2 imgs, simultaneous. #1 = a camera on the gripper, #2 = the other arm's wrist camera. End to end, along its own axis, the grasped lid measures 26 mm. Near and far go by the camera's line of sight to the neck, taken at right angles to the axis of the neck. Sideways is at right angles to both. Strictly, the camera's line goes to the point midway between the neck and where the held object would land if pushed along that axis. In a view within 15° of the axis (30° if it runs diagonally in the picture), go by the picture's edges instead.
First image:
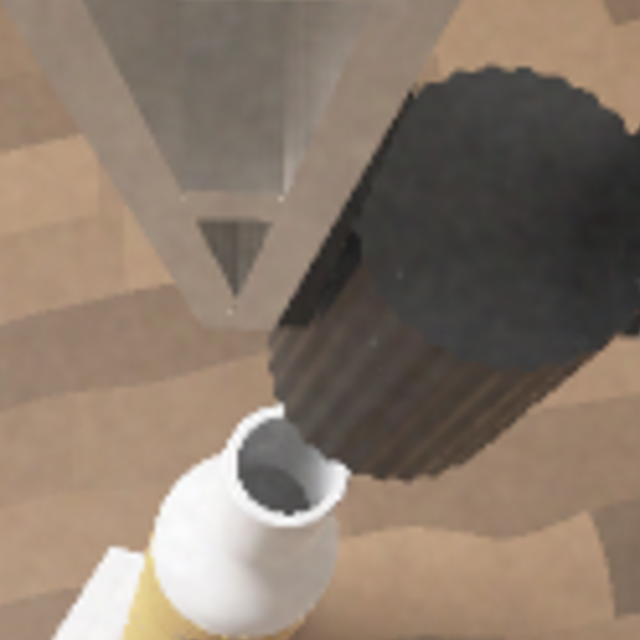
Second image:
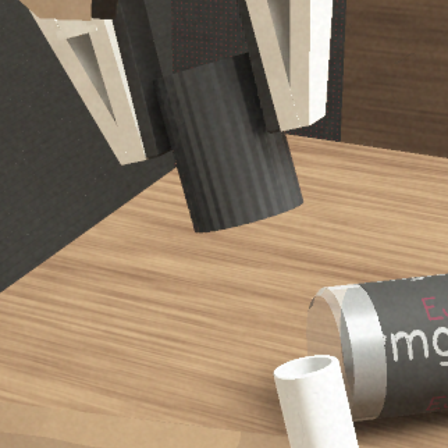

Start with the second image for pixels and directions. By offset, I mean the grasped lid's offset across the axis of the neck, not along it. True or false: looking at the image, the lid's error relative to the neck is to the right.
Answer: False

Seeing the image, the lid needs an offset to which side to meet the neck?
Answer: The right

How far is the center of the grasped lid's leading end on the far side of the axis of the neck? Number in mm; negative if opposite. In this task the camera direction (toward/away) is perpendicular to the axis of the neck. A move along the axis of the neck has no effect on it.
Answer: 1

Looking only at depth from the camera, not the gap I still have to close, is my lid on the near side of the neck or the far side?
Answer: It's on the far side.
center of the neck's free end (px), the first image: [287, 465]
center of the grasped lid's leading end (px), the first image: [393, 357]
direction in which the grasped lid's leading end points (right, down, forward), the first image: [-0.06, 0.14, 0.99]
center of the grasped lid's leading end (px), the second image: [248, 217]
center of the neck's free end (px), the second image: [305, 366]
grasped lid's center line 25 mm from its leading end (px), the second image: [208, 70]
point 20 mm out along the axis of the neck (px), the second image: [278, 252]
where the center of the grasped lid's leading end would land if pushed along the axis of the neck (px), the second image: [285, 368]
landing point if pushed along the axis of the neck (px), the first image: [328, 464]

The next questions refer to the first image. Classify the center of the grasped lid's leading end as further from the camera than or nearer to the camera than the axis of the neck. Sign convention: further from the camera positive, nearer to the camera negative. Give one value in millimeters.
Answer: 2

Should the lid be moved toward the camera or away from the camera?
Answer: toward the camera
